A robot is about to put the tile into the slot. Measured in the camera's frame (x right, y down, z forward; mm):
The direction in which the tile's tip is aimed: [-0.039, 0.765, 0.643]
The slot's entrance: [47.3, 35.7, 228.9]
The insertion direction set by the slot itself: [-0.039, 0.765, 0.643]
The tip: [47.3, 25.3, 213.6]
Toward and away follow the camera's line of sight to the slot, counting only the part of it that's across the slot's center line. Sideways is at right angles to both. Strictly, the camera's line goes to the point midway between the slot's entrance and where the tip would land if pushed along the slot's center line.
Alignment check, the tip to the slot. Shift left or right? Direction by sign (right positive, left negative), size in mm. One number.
-1.0
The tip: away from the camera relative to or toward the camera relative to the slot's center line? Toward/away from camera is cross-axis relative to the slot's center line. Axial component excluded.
Toward
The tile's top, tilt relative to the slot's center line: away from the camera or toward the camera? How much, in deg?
0.0°
